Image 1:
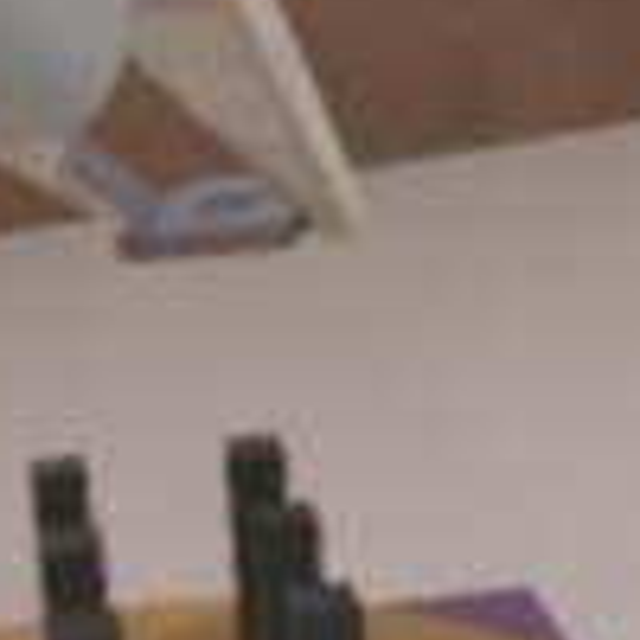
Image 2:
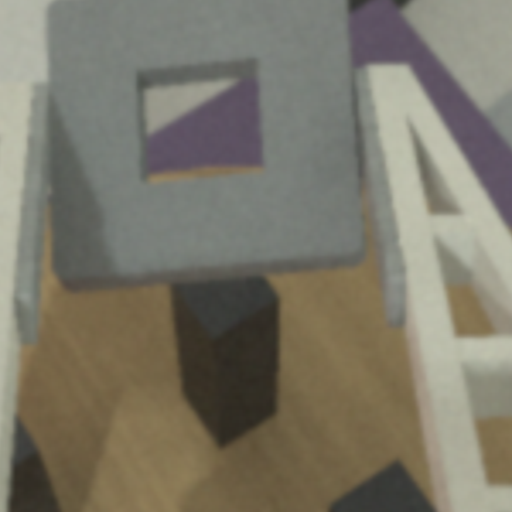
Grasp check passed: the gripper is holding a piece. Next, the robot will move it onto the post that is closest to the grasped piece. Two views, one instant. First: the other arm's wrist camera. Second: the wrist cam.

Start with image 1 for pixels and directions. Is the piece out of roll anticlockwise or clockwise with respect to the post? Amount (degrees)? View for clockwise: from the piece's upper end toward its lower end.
31° clockwise
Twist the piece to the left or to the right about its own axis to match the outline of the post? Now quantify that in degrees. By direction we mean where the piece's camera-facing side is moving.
31° right
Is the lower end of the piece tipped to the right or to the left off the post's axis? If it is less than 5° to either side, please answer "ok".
Right
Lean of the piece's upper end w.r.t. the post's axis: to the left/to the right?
Left
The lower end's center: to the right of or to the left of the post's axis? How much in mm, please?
0 mm
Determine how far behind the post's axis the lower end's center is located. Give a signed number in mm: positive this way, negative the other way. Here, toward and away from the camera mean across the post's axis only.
2
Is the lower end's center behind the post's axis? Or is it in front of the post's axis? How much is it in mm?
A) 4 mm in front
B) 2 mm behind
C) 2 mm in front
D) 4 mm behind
B
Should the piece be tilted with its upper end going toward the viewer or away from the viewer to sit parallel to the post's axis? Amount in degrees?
1° away
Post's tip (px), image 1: (254, 444)
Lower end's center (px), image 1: (237, 228)
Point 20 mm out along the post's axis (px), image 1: (245, 323)
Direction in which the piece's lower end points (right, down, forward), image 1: [0.19, 0.94, 0.27]
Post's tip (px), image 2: (223, 286)
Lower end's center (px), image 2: (206, 137)
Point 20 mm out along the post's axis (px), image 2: (219, 213)
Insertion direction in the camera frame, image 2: [0.03, 0.44, 0.90]
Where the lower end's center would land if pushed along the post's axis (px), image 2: (215, 275)
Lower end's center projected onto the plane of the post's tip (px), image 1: (251, 441)
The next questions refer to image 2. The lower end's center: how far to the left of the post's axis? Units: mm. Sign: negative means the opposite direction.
1
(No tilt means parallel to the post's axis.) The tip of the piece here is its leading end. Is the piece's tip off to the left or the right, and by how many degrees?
The right, 7°
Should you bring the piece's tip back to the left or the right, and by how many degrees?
The left, 7°
